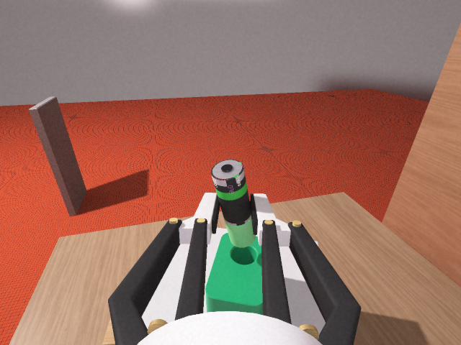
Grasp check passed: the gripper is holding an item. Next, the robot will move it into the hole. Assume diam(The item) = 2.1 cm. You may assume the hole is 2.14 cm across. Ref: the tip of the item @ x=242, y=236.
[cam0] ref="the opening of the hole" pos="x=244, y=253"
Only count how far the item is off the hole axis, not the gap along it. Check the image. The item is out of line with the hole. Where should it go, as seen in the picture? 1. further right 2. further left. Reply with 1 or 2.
1
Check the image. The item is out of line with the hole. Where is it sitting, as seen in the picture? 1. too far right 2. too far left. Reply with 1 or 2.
2
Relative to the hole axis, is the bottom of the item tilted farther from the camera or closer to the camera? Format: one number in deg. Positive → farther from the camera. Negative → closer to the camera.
+11
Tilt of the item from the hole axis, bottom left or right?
right
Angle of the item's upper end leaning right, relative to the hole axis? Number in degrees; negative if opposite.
-10
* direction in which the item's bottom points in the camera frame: [0.17, 0.77, 0.62]
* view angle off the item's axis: 37°
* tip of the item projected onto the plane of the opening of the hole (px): x=242, y=253
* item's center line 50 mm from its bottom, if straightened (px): x=245, y=183
